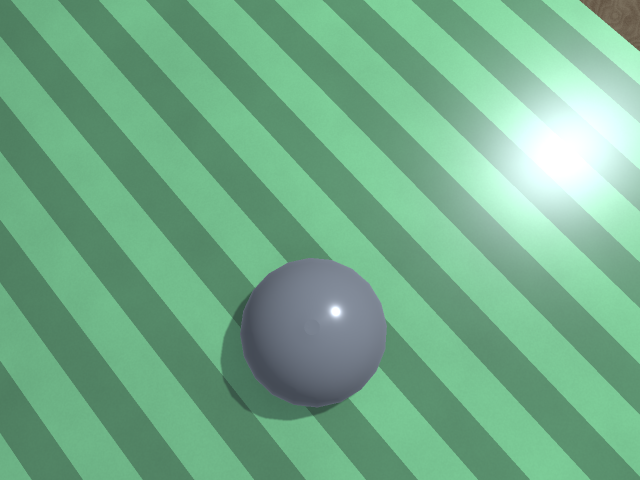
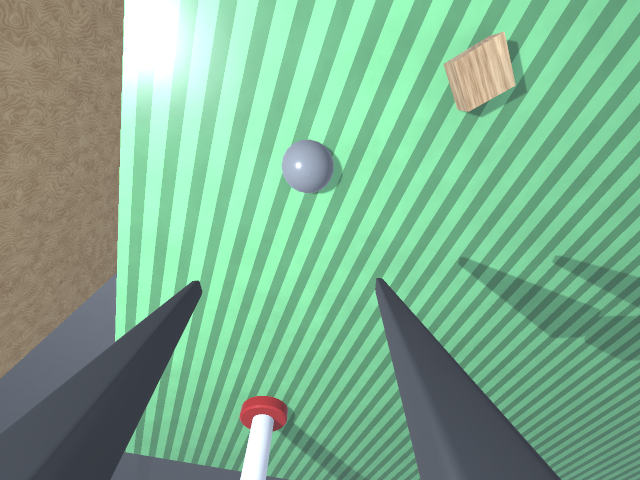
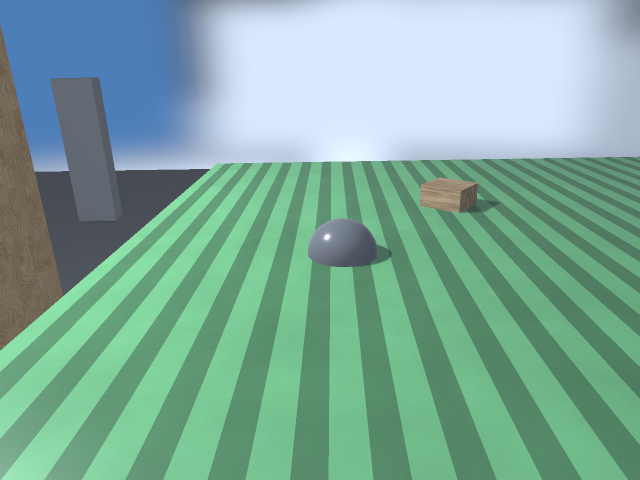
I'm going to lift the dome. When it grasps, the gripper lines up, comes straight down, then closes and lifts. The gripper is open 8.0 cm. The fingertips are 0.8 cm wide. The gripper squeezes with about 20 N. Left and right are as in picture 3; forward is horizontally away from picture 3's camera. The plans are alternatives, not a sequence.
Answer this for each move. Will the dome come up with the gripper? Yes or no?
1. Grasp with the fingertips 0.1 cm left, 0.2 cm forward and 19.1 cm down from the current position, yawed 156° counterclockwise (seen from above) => No
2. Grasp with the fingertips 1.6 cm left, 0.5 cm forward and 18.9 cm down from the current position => No
